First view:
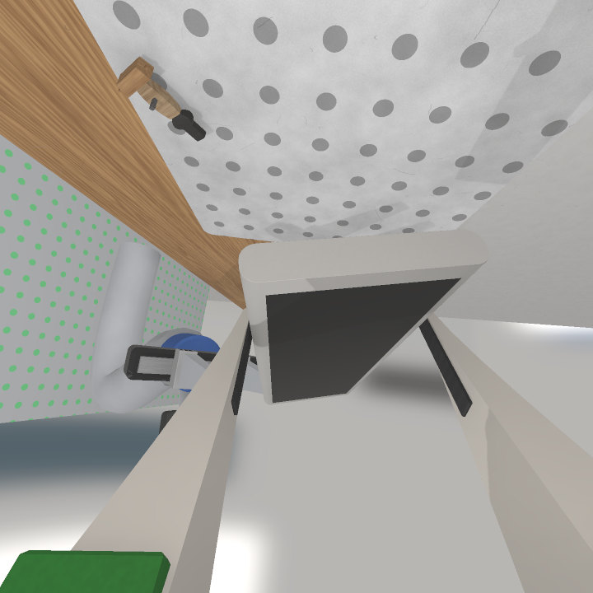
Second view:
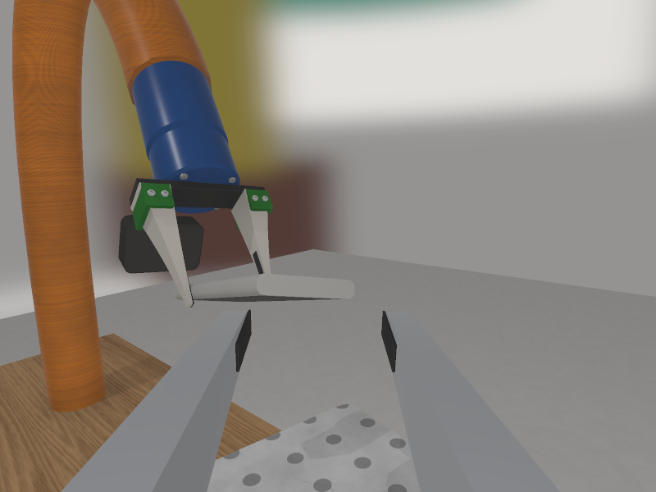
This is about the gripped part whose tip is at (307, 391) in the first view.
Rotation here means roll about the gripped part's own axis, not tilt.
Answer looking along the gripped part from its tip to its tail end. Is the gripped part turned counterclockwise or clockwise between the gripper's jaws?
clockwise

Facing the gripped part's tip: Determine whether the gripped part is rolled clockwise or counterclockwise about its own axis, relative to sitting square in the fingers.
clockwise

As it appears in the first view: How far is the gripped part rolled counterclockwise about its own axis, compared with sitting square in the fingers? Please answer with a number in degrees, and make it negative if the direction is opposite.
+8.1
